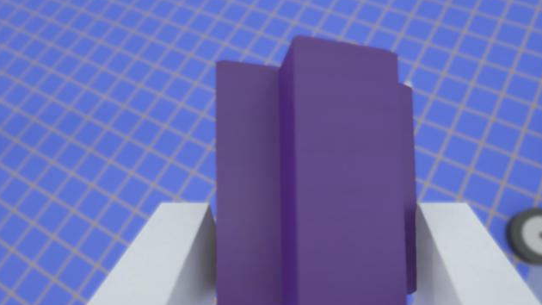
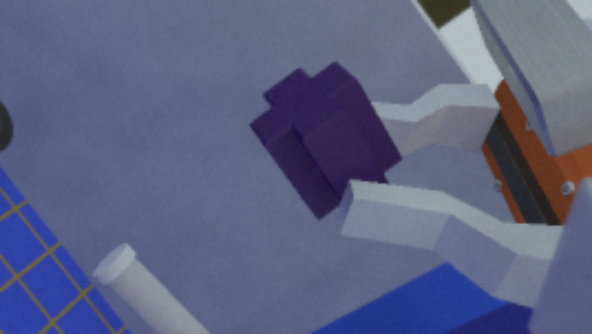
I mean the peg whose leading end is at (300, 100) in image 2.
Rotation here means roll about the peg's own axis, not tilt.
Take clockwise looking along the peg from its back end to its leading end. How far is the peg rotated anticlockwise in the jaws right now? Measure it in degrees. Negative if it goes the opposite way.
-18

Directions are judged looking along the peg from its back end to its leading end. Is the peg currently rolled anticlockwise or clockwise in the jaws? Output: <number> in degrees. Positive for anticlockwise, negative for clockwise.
-18

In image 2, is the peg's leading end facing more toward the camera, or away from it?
toward
